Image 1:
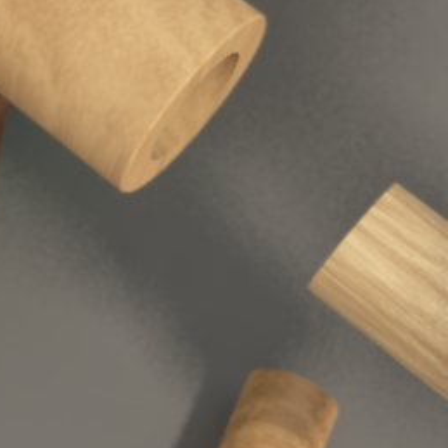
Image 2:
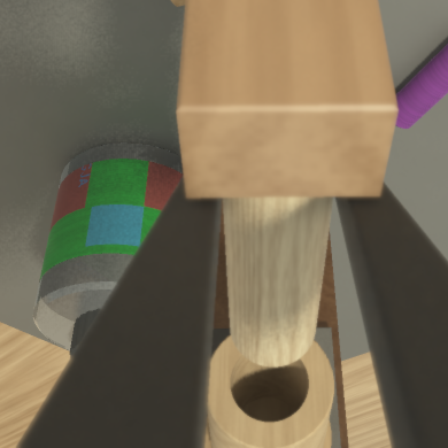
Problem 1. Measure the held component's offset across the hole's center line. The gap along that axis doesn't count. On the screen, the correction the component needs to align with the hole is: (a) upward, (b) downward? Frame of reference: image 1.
(a) upward
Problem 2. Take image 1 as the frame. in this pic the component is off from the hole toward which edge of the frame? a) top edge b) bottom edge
b
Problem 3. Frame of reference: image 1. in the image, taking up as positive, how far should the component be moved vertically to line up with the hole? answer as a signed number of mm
+0.9 mm
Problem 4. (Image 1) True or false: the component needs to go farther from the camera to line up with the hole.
False
